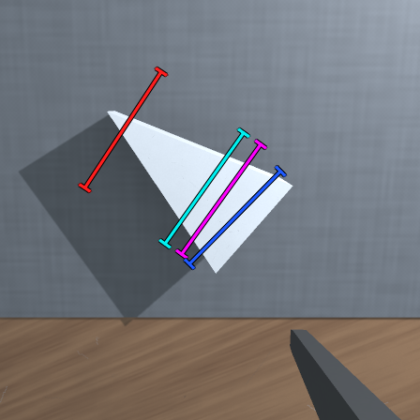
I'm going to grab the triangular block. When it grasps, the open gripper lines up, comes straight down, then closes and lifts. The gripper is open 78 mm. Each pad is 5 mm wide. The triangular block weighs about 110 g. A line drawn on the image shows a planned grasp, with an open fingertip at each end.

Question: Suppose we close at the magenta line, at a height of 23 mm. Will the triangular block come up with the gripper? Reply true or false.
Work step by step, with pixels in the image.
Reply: Open fingertips: (181, 254) and (260, 144)
Way in: clear.
The fingers overlap it by 13 mm from their tips.
Width at the pads: 52 mm
Once gripped, the pads press on it about 20° from head-on.
Weight: about 110 g
Center of mass: (203, 186), 12 mm horizontally from the middle of where it's gripped
The pads can hold that.
Answer: true
